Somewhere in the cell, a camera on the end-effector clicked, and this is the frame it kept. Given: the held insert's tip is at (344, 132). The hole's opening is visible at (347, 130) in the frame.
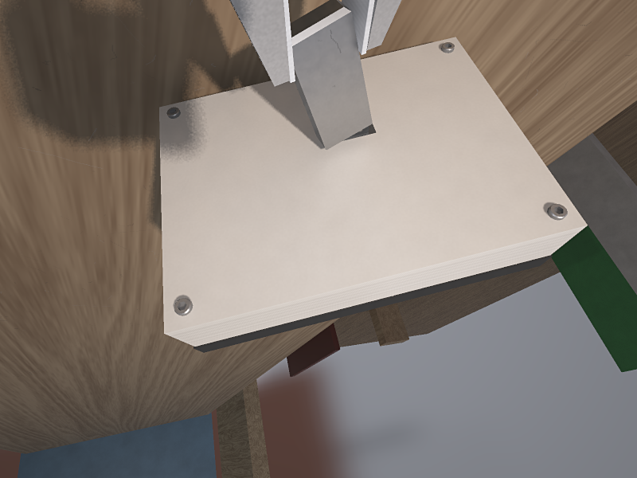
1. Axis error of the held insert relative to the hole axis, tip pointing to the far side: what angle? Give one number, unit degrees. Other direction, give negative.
1
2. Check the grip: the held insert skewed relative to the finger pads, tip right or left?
Right
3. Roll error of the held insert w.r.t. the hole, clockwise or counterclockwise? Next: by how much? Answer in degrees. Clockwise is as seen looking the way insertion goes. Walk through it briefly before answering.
Across its tip, its midline runs from (325, 143) to (364, 121)
Matched to the hole, that would run from (323, 140) to (366, 124)
So it's rolled about 12° counterclockwise
Answer: 12° counterclockwise
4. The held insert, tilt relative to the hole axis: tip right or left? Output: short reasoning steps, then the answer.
Tip at (344, 132)
30 mm back along its center line: (319, 45)
If it were straight, that would be at (342, 40)
The difference has a component of 23.3 px left
At about 4.19 px/mm, that's 23.3 / 4.19 = 5.6 mm
Its back end leans asin(5.6 / 30) = 11° that way, so its tip points right
Answer: Right
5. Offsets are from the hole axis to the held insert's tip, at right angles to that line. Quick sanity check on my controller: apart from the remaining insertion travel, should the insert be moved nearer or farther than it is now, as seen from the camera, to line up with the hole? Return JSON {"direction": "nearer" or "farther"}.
{"direction": "farther"}
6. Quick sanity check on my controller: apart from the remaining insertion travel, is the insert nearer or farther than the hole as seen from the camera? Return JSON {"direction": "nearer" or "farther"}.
{"direction": "nearer"}
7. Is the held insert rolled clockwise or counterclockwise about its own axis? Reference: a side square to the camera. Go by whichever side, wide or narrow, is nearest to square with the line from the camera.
Counterclockwise
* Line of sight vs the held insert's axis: 44°
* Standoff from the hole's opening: 2.5 mm
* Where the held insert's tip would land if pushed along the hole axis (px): (344, 138)
